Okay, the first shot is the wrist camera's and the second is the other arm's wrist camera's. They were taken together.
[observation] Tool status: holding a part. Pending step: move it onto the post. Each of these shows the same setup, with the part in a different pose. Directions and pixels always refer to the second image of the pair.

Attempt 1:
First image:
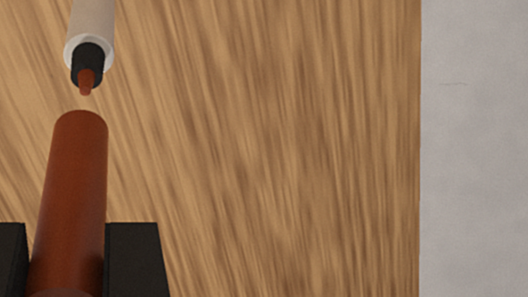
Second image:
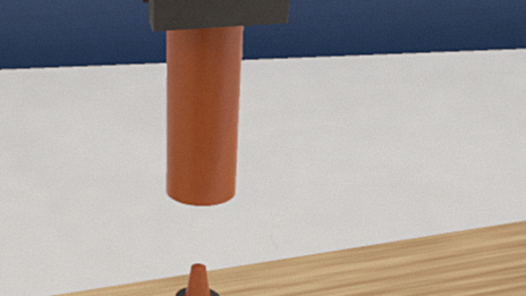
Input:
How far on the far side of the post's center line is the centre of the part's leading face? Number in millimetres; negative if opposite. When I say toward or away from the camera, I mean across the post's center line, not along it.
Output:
0.0
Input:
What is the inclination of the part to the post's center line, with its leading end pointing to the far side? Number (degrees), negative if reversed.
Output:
0
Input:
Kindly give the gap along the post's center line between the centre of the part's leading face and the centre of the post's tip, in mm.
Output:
17.1

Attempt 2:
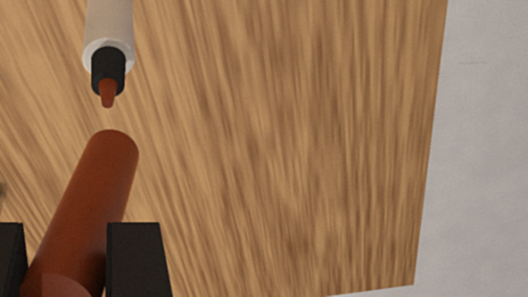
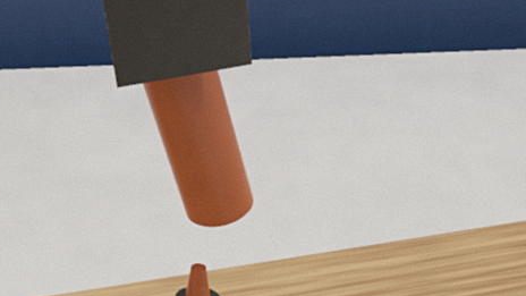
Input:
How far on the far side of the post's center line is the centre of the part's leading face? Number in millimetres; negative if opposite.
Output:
2.1
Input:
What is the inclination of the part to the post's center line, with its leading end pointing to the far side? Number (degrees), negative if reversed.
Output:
14
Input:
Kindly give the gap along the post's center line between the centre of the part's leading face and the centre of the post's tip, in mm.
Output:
13.2

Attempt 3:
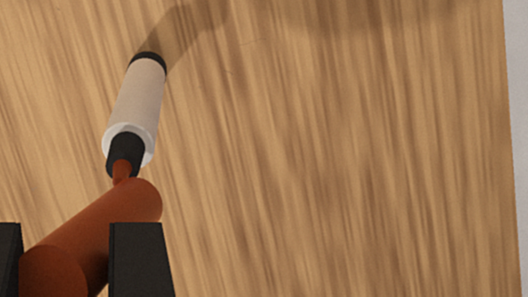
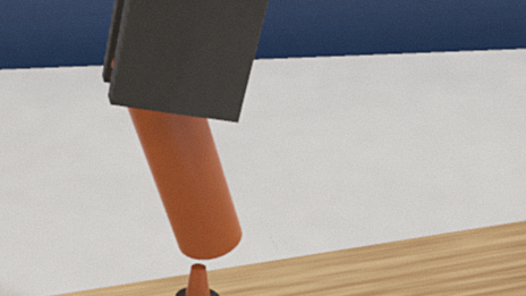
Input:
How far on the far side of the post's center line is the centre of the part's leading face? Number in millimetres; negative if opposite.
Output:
5.6
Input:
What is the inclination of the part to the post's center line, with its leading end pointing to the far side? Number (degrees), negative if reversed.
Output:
15
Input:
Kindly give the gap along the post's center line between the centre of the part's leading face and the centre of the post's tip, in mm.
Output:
3.8
